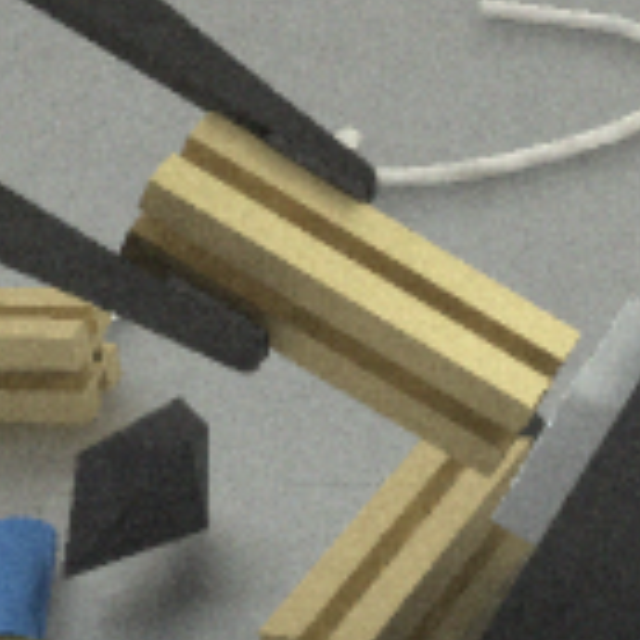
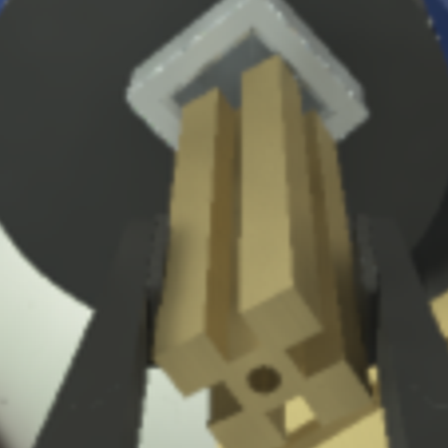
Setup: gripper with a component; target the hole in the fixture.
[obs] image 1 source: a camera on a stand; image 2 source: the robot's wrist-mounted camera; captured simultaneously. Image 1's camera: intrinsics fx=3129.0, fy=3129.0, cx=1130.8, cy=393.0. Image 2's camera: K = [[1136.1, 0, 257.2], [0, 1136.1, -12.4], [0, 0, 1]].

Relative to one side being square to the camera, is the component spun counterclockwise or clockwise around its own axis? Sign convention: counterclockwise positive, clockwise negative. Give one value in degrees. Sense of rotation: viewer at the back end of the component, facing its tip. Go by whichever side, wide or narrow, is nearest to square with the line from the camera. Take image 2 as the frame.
30.0
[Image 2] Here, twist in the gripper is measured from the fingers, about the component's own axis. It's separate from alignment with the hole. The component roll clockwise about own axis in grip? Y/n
No
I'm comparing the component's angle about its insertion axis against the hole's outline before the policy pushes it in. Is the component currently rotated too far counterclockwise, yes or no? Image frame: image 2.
No.
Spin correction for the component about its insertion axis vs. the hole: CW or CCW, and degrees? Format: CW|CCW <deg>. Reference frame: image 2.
CCW 9.3
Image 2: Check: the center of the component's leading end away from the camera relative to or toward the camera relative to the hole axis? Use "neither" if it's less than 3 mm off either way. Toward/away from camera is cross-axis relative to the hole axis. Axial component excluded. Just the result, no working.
neither
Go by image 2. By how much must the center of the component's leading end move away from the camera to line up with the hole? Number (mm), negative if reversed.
-1.5
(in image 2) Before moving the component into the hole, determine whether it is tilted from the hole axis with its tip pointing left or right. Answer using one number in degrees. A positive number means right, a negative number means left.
-0.4
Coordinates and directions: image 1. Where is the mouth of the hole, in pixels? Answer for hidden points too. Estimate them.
(562, 405)
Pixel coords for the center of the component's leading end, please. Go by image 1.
(535, 406)
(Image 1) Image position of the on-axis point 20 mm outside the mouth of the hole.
(457, 341)
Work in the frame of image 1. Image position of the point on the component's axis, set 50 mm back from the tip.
(269, 246)
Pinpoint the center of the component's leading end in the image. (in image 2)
(259, 123)
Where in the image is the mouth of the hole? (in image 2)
(247, 106)
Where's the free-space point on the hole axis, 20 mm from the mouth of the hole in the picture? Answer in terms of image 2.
(246, 160)
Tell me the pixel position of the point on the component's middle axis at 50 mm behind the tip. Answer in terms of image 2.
(262, 286)
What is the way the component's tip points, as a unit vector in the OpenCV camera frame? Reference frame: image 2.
[-0.01, -0.35, 0.94]
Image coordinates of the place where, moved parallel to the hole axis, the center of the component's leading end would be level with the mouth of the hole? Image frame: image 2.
(259, 114)
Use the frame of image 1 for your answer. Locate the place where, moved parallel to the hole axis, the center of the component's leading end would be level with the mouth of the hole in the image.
(555, 418)
